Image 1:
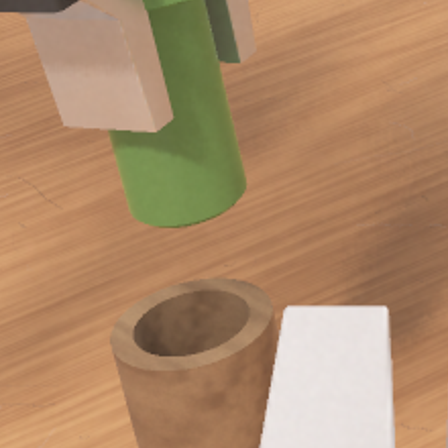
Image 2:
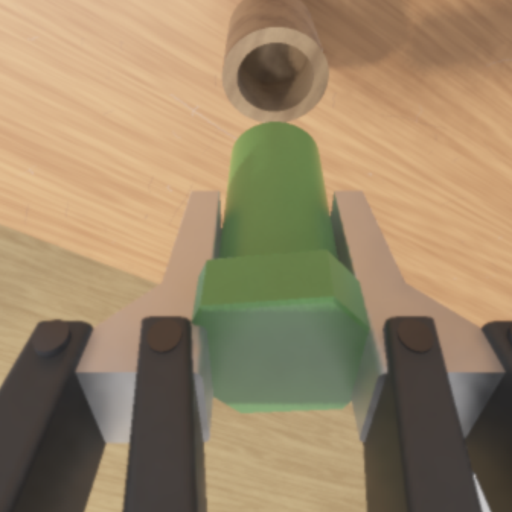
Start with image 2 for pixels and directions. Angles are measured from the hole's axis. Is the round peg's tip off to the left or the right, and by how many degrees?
The right, 2°
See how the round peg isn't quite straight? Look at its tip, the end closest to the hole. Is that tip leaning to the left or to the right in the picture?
Right
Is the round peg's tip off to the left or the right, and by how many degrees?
The right, 2°
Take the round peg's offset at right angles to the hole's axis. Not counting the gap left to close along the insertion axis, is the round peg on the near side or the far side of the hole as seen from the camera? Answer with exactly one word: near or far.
far
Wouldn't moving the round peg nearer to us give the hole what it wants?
Yes
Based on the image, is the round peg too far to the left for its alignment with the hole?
Yes
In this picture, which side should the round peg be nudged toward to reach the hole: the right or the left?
It should be nudged toward the right.
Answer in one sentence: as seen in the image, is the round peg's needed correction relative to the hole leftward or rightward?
Its needed correction is rightward.
